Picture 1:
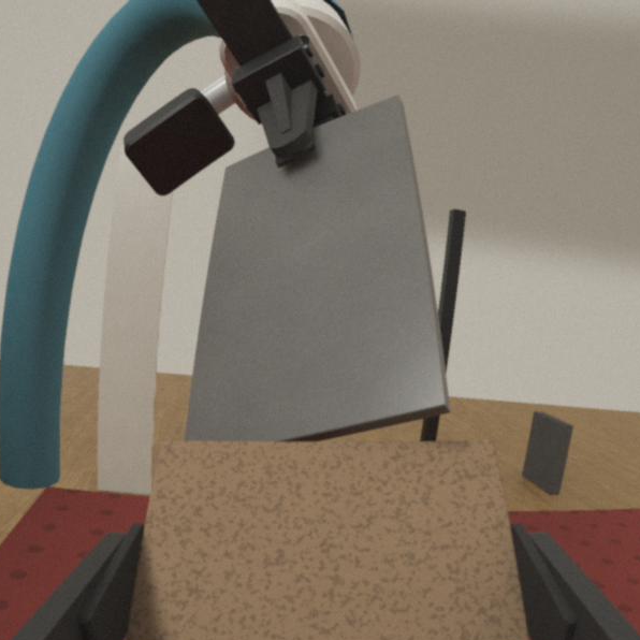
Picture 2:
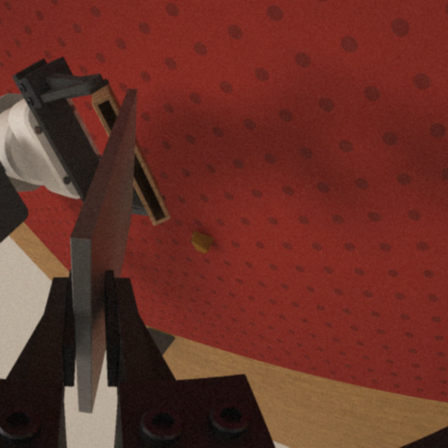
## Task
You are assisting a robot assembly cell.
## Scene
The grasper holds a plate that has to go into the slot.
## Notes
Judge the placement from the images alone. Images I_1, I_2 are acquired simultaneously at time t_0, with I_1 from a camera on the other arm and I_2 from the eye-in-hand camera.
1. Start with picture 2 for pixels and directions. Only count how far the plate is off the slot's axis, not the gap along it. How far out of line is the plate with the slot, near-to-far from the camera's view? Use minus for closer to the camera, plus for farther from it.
-4.4 mm
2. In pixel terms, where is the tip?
[130, 157]
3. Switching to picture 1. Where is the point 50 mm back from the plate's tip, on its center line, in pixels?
[307, 239]
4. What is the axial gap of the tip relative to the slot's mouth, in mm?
2.8 mm
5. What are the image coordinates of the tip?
[302, 440]
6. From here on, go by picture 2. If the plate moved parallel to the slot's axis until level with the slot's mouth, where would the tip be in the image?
[129, 154]
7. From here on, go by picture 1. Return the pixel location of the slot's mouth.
[327, 453]
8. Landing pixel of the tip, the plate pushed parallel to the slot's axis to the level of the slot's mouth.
[302, 453]
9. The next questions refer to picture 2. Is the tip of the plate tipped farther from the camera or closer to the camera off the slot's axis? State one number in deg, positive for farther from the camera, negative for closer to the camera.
-1.8
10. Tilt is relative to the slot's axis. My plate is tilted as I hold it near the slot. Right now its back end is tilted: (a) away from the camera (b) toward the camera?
a
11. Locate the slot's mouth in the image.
[134, 164]
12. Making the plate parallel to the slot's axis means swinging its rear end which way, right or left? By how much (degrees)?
right, 11.6°
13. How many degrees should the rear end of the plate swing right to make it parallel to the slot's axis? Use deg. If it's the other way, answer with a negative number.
11.6
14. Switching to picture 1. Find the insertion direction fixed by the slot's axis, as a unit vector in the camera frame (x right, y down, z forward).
[0.00, 0.75, -0.66]
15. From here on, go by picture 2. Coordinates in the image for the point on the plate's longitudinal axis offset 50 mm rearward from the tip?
[112, 230]
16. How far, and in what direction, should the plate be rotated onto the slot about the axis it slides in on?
27.1 degrees counterclockwise
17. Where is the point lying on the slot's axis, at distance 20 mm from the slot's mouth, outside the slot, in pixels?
[139, 184]
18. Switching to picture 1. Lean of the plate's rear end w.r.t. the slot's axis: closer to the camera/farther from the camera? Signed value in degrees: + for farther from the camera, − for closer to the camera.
-11.7
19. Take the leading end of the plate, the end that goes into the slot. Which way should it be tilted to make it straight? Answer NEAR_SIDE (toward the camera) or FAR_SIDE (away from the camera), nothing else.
NEAR_SIDE
